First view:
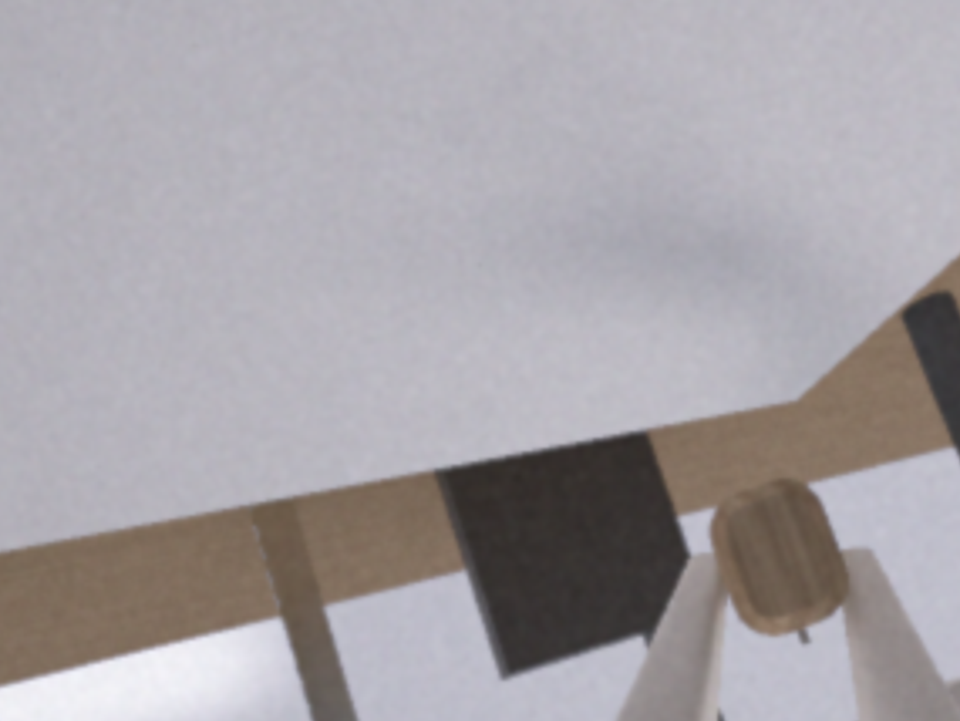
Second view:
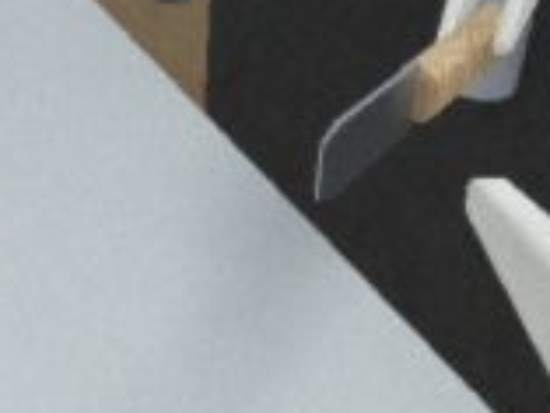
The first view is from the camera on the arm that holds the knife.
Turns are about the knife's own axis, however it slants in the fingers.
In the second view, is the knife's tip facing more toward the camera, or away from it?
toward

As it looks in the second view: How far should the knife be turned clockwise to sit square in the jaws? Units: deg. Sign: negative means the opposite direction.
-18
